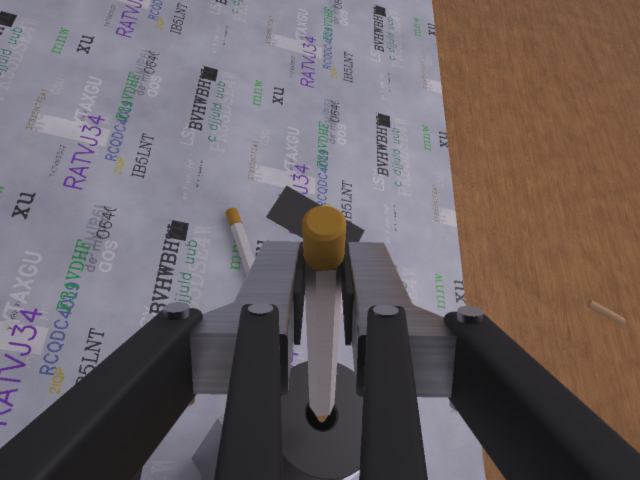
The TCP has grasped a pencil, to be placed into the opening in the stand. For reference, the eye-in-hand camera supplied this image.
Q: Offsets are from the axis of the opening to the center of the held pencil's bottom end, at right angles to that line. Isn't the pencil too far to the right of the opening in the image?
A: No
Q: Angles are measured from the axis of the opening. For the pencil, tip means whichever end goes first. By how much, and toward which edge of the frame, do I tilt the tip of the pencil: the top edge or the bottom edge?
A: 2° toward the top edge
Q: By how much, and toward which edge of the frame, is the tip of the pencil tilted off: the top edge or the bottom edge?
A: 2° toward the bottom edge
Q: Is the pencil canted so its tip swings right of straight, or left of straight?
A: Right
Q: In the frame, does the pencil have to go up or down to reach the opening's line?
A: It has to go up in the frame.
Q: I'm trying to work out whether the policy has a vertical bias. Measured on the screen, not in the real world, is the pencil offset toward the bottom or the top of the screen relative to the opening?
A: Bottom
